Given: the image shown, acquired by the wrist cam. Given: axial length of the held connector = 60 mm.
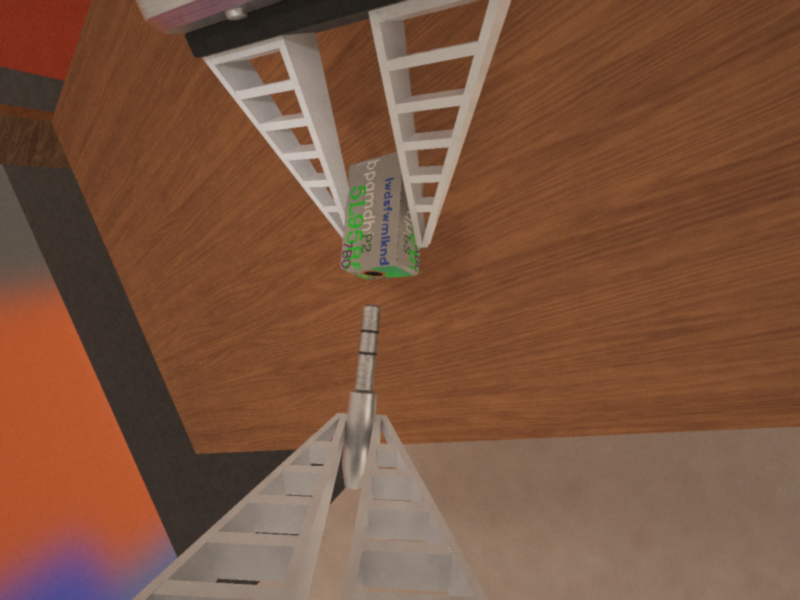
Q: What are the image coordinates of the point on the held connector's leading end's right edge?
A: (378, 305)

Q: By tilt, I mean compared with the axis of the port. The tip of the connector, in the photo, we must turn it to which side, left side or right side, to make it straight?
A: left

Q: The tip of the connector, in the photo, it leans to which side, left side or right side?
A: right

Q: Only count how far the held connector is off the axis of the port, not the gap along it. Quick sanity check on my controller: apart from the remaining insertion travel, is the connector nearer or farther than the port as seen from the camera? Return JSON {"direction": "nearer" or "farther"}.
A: {"direction": "nearer"}

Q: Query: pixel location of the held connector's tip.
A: (372, 305)

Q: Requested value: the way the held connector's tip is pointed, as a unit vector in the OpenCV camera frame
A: [0.09, -0.98, 0.15]

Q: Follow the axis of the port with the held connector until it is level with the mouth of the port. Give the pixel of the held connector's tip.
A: (375, 271)

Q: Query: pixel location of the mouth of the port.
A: (373, 273)

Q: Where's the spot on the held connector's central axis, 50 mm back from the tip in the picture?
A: (357, 453)

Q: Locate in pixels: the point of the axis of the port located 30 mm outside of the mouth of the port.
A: (367, 355)

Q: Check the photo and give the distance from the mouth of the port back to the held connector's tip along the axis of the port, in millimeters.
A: 12 mm

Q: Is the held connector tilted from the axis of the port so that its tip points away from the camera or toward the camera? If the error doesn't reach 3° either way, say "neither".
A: neither
